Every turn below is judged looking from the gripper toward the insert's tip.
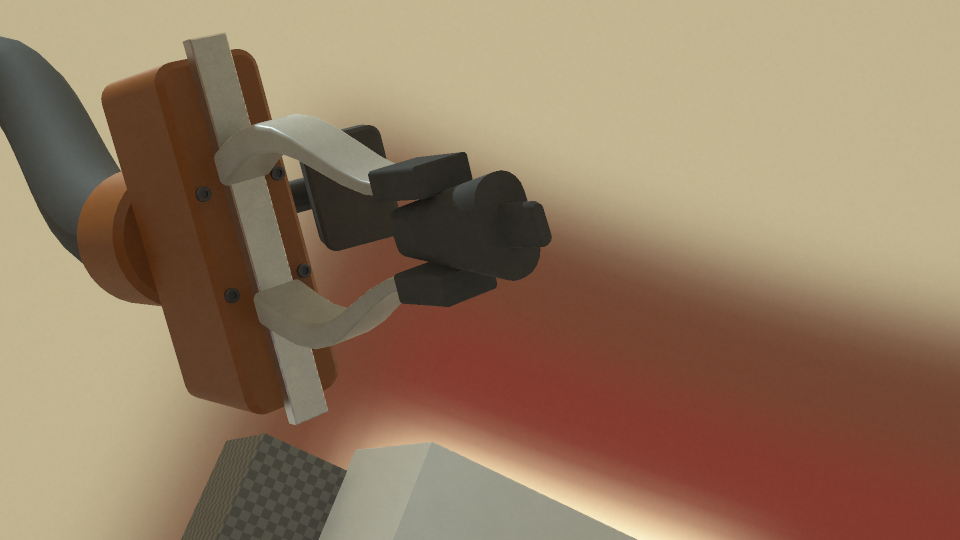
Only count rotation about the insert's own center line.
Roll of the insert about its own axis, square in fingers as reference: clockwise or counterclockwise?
clockwise
